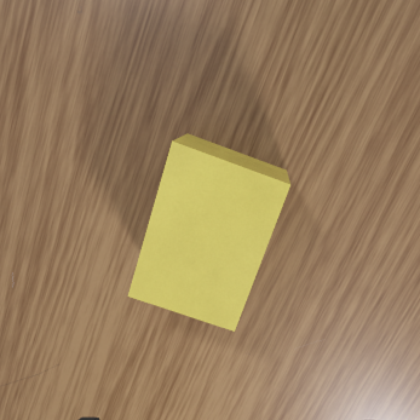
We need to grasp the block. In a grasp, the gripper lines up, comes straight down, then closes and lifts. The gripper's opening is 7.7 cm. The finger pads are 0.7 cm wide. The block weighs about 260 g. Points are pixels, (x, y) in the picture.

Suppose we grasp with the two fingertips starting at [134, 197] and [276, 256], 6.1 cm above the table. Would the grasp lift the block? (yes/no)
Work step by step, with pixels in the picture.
Way in: clear.
Between the pads: nothing. They close 0.9 cm short of it.
Answer: no
